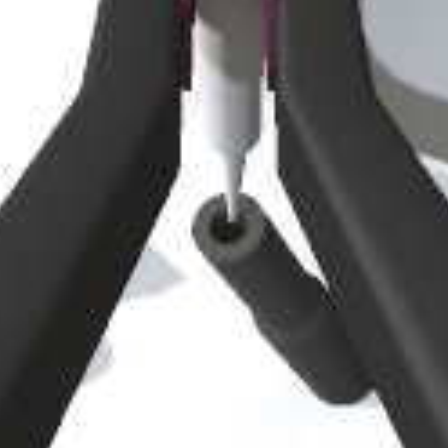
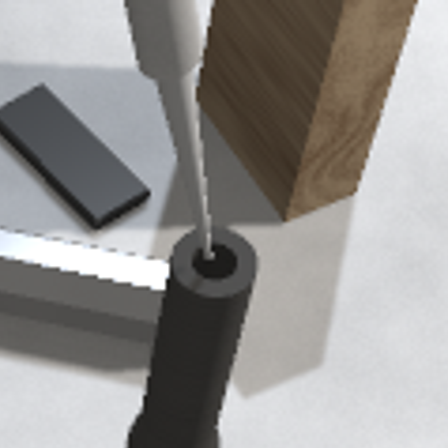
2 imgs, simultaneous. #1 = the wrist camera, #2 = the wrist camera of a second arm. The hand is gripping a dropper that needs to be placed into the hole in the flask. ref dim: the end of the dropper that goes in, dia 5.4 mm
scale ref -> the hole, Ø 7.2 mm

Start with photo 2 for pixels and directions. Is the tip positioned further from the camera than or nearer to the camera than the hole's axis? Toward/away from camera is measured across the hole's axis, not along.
nearer
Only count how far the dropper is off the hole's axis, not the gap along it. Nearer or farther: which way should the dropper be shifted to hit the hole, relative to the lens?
Farther
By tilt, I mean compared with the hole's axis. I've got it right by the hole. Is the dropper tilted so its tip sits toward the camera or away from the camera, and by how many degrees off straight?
Tip away from the camera, 5°
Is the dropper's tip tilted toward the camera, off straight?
No.
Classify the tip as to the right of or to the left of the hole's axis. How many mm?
left, 1.0 mm
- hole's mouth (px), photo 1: (228, 226)
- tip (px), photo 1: (233, 218)
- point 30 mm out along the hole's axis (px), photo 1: (175, 155)
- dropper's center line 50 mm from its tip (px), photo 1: (231, 101)
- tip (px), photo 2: (208, 256)
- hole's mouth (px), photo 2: (214, 261)
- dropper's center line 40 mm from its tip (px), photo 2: (169, 52)
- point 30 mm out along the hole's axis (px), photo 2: (249, 106)
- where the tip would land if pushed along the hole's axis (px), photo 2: (206, 266)
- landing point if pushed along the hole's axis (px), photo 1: (236, 222)
